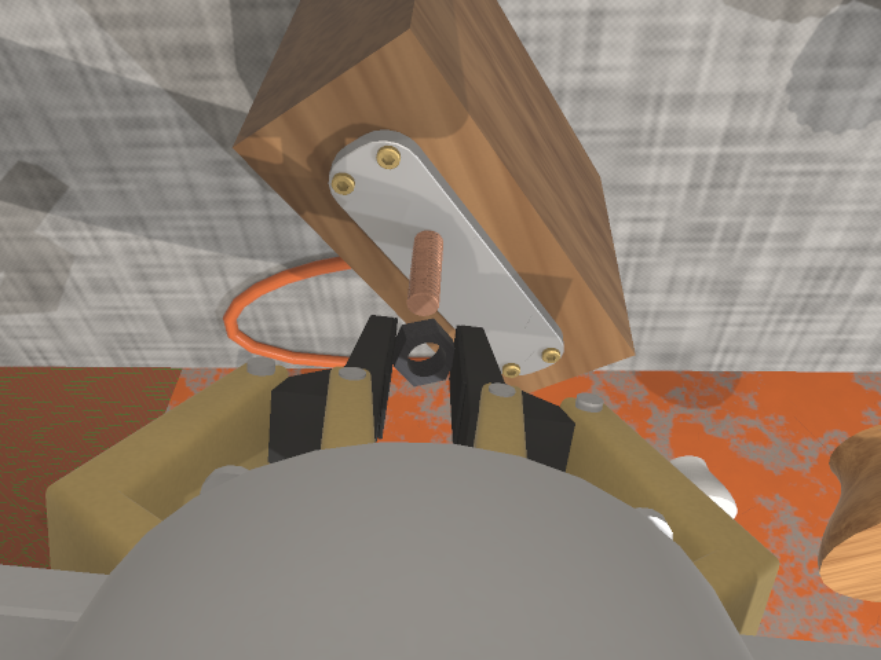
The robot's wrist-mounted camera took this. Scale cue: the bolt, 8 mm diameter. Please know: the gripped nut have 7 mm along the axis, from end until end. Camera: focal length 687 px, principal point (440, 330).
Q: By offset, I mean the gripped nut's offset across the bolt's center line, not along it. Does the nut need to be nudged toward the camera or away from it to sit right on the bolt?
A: Toward it
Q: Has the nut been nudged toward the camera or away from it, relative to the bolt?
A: Away from it
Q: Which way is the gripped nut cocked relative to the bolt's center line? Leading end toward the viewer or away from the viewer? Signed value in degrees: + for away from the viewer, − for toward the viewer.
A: +18
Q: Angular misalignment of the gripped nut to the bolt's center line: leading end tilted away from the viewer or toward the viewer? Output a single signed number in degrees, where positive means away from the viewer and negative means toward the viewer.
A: +18
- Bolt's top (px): (422, 305)
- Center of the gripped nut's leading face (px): (420, 344)
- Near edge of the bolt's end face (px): (423, 294)
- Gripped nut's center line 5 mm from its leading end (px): (425, 355)
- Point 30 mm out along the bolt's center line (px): (413, 405)
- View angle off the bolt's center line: 45°
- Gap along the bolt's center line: 12 mm
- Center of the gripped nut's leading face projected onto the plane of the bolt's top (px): (423, 309)
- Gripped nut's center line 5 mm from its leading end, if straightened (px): (419, 361)
